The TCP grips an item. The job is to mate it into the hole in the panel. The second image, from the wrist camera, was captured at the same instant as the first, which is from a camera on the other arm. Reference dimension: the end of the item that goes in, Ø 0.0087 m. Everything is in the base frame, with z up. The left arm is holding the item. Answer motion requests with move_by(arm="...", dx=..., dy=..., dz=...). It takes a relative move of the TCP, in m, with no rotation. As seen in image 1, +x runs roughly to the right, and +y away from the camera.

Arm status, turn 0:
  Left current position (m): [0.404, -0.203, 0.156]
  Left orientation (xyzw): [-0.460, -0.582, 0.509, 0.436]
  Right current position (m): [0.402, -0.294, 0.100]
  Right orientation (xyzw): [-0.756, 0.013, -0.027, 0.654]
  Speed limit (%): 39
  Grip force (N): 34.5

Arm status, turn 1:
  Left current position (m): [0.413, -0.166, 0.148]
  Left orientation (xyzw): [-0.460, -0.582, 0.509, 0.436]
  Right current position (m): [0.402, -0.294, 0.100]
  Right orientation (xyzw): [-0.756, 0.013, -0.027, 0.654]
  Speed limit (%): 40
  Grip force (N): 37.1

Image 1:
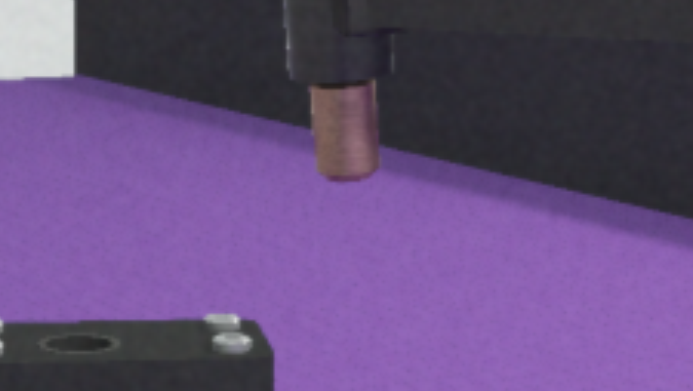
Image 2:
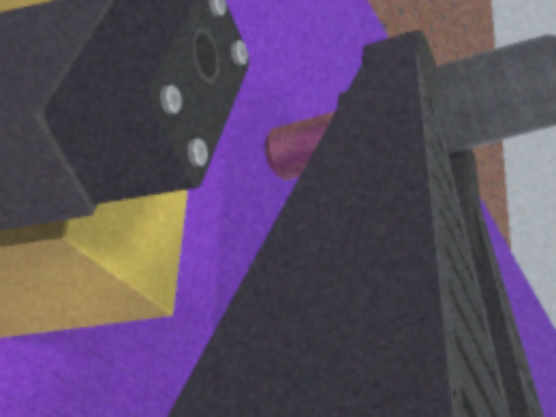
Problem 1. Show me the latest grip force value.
37.1 N
